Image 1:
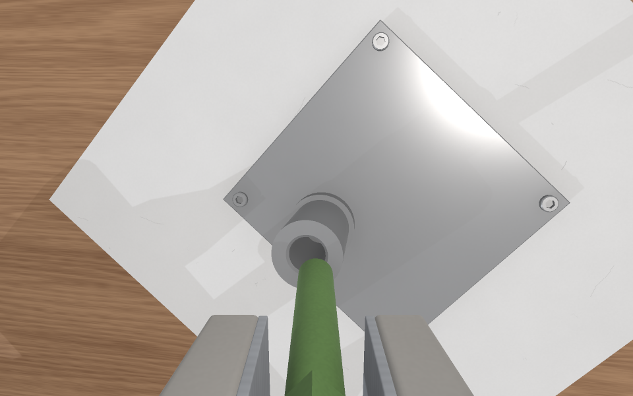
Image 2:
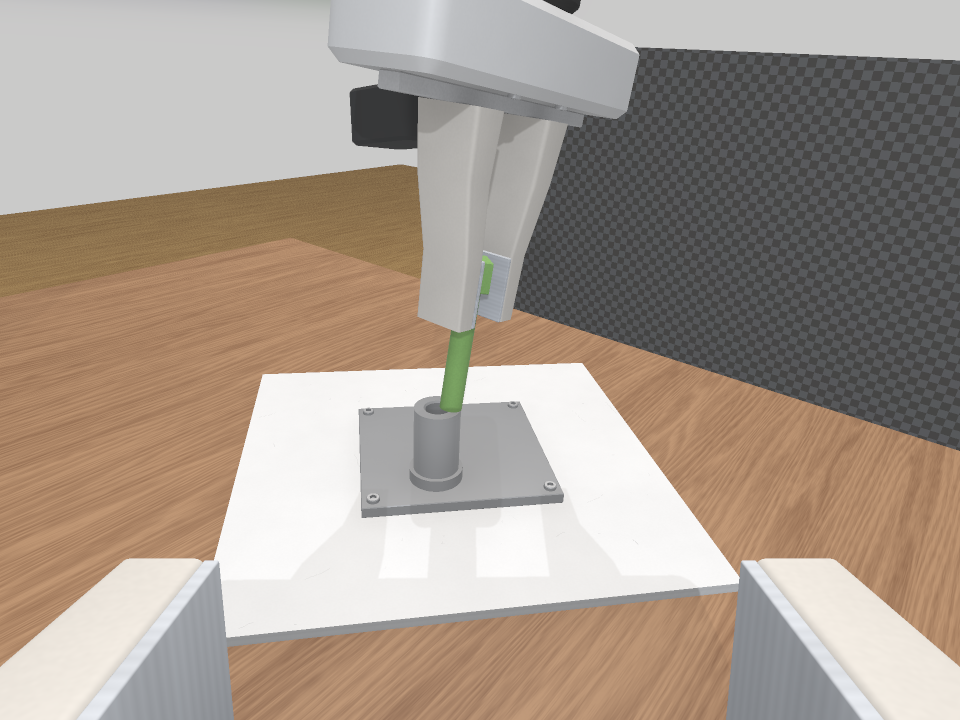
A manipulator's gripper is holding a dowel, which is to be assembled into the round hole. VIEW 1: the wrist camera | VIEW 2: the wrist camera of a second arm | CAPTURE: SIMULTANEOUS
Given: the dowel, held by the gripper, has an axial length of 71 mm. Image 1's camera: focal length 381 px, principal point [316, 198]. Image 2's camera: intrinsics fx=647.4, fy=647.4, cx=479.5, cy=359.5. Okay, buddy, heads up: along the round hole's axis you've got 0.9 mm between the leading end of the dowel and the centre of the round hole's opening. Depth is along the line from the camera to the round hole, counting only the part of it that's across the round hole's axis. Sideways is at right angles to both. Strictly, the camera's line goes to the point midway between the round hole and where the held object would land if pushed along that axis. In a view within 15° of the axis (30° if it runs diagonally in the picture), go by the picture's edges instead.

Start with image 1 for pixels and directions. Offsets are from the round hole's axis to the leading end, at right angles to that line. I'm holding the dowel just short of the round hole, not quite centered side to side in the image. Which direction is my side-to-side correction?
Leftward.
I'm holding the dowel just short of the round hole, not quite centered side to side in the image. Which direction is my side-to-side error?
Rightward.
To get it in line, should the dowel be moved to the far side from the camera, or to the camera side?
To the camera side, 4.1 mm.
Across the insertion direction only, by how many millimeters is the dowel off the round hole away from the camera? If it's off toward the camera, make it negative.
+4.1 mm
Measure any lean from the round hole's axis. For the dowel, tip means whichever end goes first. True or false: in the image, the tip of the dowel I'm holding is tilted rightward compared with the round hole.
False
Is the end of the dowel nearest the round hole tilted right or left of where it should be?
left
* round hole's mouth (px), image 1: [306, 255]
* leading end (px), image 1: [315, 274]
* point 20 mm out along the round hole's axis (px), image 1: [293, 281]
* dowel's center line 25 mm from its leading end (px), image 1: [315, 318]
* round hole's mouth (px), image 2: [437, 407]
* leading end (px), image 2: [450, 407]
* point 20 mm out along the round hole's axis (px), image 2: [438, 368]
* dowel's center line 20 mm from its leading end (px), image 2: [456, 367]
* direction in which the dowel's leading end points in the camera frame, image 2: [-0.16, 0.93, 0.34]
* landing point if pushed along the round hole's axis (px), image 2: [450, 409]
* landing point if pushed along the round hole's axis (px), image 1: [316, 273]
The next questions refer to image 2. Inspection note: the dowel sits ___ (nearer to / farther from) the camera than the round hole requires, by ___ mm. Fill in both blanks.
Nearer to, 1.3 mm
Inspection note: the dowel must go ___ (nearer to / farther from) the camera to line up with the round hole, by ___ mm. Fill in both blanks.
Farther from, 1.3 mm
